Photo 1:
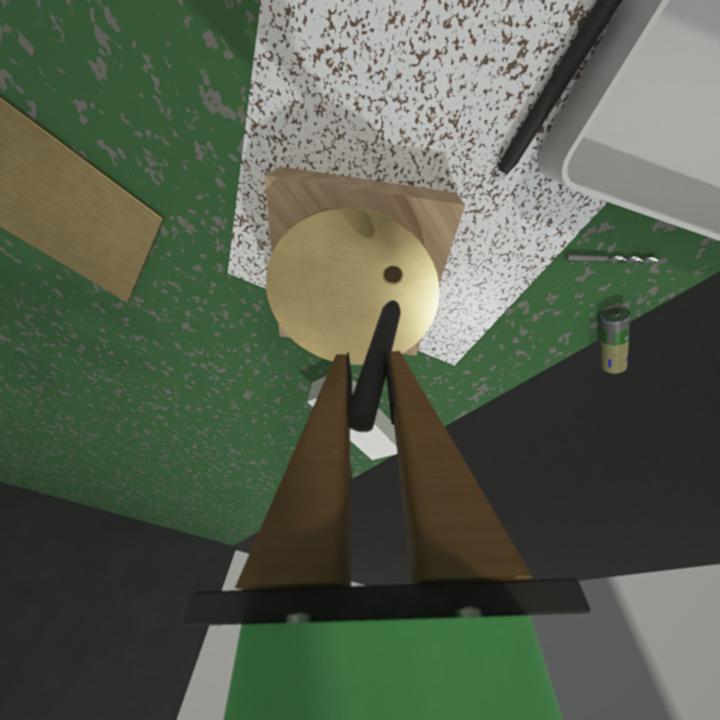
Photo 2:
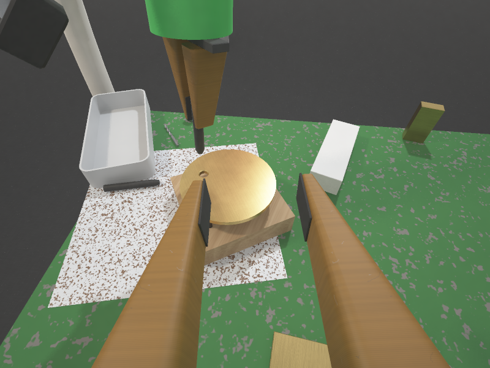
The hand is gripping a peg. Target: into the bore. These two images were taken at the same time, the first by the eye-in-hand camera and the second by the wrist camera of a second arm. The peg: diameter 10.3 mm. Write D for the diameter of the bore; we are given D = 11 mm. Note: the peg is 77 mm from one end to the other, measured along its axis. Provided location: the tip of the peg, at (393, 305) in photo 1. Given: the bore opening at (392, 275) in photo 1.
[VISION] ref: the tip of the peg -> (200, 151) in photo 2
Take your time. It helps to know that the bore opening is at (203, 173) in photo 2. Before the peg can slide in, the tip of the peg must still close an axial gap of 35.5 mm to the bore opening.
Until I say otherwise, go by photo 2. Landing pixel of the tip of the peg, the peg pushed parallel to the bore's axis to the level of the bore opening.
(203, 173)
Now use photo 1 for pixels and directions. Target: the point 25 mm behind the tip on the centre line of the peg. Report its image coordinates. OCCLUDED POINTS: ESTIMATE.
(385, 333)
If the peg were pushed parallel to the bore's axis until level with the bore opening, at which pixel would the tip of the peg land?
(392, 275)
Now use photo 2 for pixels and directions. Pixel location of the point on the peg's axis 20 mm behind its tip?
(199, 139)
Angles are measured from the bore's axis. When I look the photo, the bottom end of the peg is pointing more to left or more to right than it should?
left
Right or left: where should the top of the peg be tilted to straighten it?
left
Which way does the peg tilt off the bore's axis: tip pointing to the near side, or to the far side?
far side
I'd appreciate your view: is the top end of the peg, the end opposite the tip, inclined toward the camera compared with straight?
Yes
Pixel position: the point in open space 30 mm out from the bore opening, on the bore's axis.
(200, 155)
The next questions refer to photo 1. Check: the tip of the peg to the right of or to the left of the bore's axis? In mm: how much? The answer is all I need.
right, 0.2 mm
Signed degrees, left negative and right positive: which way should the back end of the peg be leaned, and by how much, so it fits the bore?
+9°
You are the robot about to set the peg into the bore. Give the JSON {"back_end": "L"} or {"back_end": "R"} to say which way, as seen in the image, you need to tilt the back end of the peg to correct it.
{"back_end": "R"}
